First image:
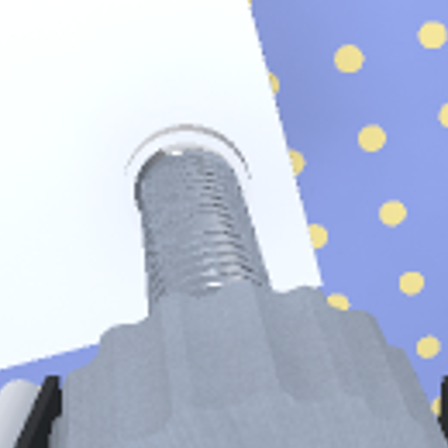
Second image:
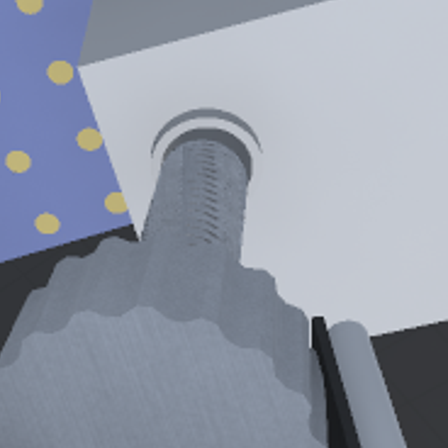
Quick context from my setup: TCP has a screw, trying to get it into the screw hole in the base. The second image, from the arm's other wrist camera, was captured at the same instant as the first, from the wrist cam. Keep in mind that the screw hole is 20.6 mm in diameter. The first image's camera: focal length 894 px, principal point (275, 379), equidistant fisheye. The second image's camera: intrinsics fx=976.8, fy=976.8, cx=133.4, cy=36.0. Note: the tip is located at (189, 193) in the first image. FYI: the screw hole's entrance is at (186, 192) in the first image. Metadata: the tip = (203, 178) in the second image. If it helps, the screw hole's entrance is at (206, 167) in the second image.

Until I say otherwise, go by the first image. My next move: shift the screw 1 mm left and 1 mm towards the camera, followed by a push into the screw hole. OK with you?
No. That move goes the wrong way. Swing the screw's tail end 6.6° left and 5.3° towards the camera, pivoting on its tip. Move the screw 1 mm left and 1 mm away from the camera. Then slide it straight in.
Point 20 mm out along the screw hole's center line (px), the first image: (183, 231)
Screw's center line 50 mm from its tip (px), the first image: (218, 343)
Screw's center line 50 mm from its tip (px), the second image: (179, 299)
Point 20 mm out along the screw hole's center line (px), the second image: (209, 216)
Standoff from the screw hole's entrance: 3 mm
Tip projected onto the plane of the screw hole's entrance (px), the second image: (203, 171)
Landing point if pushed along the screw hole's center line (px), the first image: (190, 188)
